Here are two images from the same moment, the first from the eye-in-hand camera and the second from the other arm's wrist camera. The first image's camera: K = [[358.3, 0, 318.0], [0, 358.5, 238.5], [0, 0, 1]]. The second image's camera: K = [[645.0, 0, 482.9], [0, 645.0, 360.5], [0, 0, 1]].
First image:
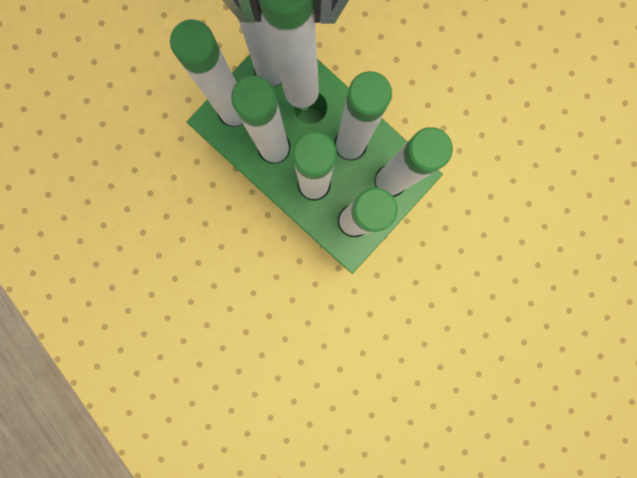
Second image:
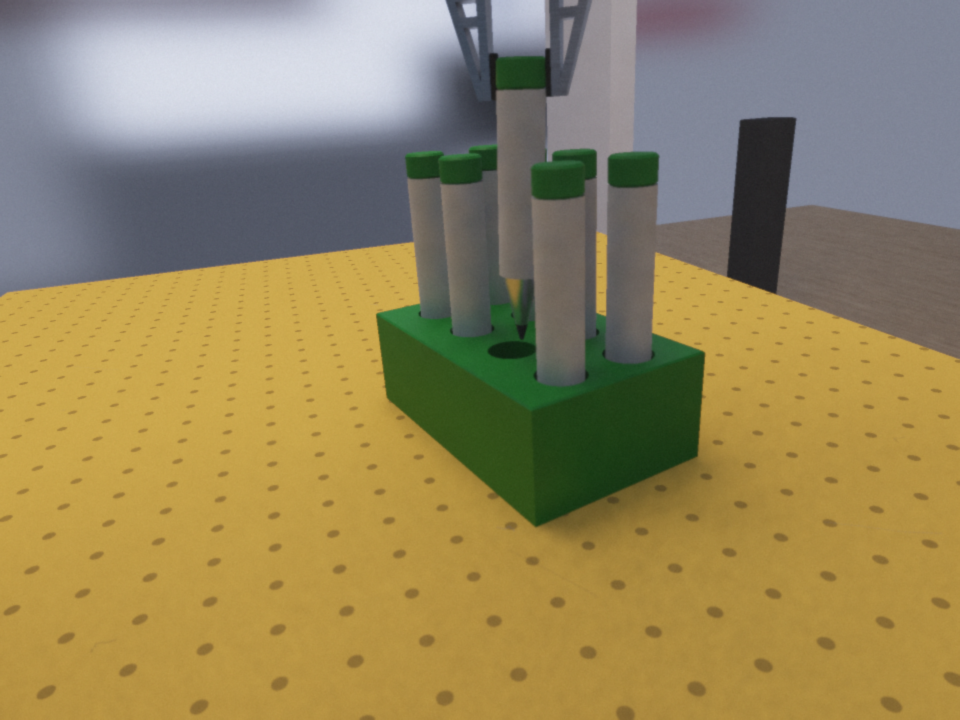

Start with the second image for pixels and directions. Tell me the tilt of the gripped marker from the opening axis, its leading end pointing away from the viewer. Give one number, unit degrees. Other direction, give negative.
1
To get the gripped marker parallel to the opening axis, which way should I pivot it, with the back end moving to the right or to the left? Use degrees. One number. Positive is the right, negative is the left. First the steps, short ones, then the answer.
Leading end at x=521, y=339
50 mm back along its center line: x=521, y=218
If it were straight, that would be at x=516, y=218
The difference has a component of 4.5 px to the right
At about 2.57 px/mm, that's 4.5 / 2.57 = 1.8 mm
Its back end leans asin(1.8 / 50) = 2° that way, so its leading end points to the left
Final answer: -2
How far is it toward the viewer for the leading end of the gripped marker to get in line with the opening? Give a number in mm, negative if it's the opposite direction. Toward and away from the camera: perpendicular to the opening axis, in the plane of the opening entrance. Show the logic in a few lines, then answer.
The second image: leading end at x=521, y=339, opening at x=512, y=349
The first image: leading end at x=305, y=110, opening at x=310, y=107
Let g be the gap along the axis, d the offset away from the second image's camera, and s the offset to the right in the second image
s ≈ 4.2 mm
In the second image it looks 4.3 mm out along the axis: 0.93 g + 0.36 d = 4.3
In the first image it looks -2.0 mm out along the axis: 0.35 g - 0.91 d - 0.22 s = -2.0
Solving: g = 3.6 mm, d = 2.6 mm
Final answer: 2.6
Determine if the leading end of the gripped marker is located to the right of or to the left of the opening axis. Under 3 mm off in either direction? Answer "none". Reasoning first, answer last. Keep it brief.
Leading end at x=521, y=339, opening at x=512, y=349
Gap along the axis ≈ 3.7 mm
Pushed straight in, it lands at x=522, y=347
Its miss has a component of 10.1 px to the right
Scale that way ≈ 2.39 px/mm
Offset = 10.1 / 2.39 = 4.2 mm
Final answer: right
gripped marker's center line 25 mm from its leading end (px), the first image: x=302, y=93
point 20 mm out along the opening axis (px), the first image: x=310, y=93
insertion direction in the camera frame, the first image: [-0.01, 0.01, 1.00]
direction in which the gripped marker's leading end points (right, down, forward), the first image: [0.02, 0.01, 1.00]
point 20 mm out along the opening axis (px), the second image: x=509, y=304
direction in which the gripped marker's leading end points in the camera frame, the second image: [0.03, 0.92, 0.39]
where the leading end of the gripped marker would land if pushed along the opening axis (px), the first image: x=305, y=112
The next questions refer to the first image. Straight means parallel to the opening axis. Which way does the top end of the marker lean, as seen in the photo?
Left
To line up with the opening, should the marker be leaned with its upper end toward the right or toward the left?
Its upper end should be leaned toward the right.
